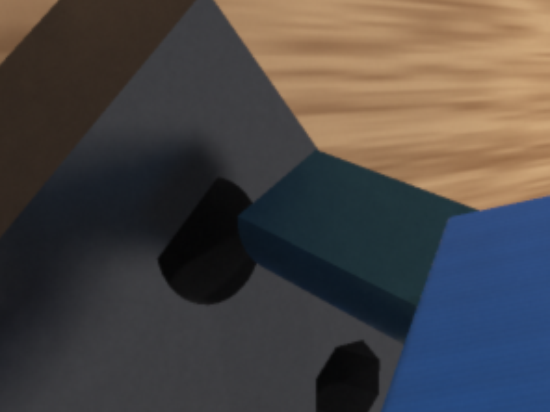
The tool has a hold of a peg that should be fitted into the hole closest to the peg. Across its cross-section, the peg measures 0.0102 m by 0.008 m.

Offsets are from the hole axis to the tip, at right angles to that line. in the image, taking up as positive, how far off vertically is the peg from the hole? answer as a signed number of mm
+3.6 mm
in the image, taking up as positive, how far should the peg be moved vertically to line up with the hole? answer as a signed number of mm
-3.6 mm
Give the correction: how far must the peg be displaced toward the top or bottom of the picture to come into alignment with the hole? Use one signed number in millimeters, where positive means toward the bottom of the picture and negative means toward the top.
+3.6 mm
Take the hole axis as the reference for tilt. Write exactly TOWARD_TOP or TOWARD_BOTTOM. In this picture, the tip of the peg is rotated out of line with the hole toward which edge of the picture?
TOWARD_TOP
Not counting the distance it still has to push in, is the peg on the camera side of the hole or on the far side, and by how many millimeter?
On the far side, 2.2 mm.
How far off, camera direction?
2.2 mm too far from the camera.
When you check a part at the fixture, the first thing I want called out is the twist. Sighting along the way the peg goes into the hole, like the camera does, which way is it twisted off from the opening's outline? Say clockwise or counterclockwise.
clockwise
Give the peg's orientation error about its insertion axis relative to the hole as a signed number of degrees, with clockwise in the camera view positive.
8°
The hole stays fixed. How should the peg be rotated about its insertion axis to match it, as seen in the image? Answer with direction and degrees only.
counterclockwise 8 degrees
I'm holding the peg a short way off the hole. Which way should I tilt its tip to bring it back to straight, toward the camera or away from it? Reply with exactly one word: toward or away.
toward
